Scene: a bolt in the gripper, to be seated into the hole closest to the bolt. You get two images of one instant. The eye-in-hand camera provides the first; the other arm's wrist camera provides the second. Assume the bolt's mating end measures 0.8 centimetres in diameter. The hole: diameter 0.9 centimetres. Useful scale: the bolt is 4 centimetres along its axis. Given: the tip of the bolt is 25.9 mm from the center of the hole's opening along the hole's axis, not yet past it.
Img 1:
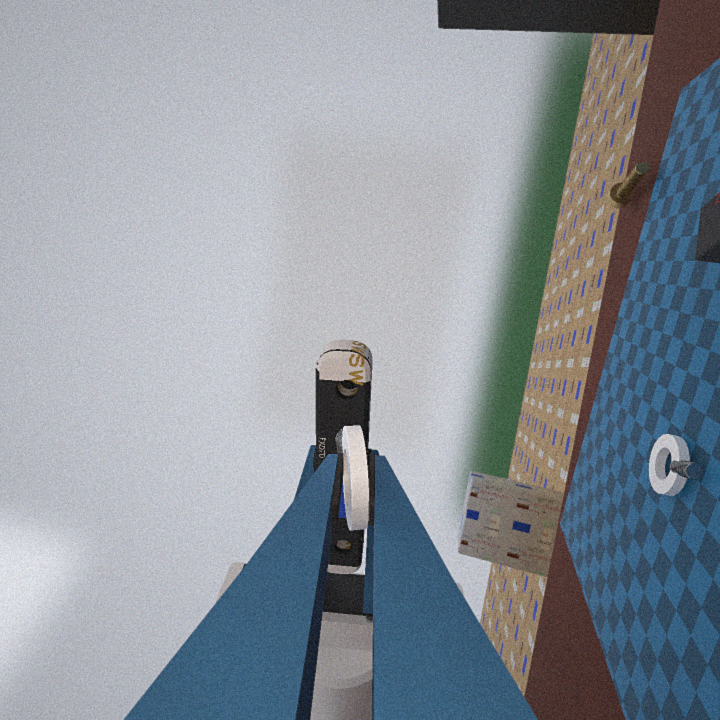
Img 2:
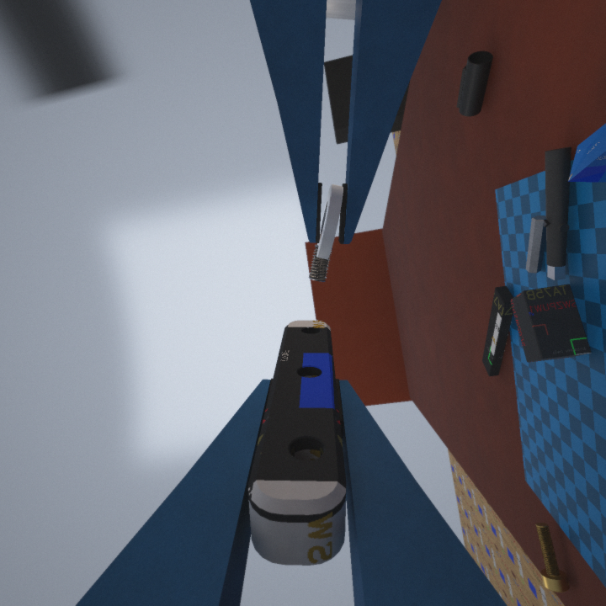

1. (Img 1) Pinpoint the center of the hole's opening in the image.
(346, 390)
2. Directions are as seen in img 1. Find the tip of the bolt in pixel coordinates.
(346, 437)
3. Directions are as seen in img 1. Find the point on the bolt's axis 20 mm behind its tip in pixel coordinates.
(352, 467)
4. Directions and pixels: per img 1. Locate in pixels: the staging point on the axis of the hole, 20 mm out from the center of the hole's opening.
(341, 413)
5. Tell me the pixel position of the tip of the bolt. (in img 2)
(316, 279)
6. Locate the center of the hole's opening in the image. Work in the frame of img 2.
(311, 330)
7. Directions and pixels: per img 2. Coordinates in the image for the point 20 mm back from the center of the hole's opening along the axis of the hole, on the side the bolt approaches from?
(311, 289)
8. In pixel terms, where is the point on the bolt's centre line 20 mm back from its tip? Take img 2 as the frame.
(326, 234)
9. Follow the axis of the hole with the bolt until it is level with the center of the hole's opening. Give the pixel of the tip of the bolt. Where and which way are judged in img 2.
(317, 335)
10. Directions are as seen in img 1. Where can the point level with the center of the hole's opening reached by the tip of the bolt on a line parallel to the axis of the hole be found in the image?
(353, 404)
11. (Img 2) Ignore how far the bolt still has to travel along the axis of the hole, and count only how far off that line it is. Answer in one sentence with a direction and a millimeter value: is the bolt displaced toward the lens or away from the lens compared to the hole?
It is displaced 6.3 mm toward the lens.
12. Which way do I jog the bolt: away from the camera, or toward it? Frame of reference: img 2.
away
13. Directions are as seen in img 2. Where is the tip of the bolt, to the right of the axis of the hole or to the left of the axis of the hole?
Right
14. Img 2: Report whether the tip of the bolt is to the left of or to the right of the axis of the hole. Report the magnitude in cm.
0.27 cm right
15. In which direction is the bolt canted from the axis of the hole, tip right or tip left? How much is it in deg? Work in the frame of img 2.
12° left
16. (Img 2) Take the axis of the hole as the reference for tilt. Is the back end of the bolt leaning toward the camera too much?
No
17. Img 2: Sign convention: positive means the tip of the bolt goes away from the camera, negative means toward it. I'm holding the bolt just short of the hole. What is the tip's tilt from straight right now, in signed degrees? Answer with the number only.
-4
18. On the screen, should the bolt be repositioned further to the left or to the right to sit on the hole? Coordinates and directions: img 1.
It should be repositioned further to the left.
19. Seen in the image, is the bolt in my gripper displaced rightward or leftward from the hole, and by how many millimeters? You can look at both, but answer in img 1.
Rightward, 3.8 mm
